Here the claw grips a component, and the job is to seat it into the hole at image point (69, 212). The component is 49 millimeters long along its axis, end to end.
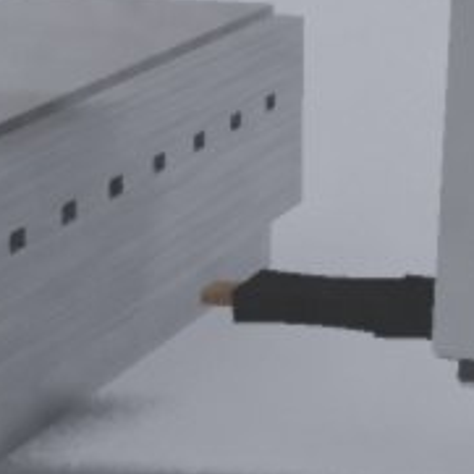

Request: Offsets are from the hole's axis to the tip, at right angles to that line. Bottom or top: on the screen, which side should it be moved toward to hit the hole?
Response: top
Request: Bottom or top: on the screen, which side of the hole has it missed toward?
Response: bottom
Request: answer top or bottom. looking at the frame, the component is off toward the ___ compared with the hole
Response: bottom
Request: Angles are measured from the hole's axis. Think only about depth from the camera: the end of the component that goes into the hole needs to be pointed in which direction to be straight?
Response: Toward the camera
